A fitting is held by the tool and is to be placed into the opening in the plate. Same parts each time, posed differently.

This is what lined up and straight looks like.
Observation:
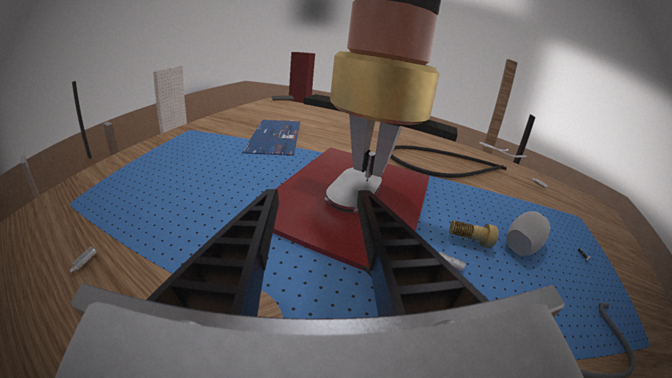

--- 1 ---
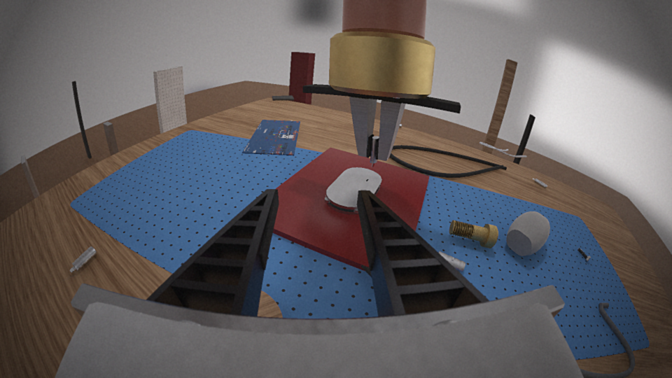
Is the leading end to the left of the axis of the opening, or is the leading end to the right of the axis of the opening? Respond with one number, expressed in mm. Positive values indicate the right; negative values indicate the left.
2.8

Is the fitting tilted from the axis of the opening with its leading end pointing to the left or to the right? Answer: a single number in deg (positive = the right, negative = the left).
5

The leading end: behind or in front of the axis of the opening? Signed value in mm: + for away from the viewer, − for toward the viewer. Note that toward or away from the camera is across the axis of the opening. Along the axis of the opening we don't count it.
-1.7

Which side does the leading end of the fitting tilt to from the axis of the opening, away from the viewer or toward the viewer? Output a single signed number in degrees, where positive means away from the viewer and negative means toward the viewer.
-3

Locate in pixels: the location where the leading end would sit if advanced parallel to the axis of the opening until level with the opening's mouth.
(370, 181)
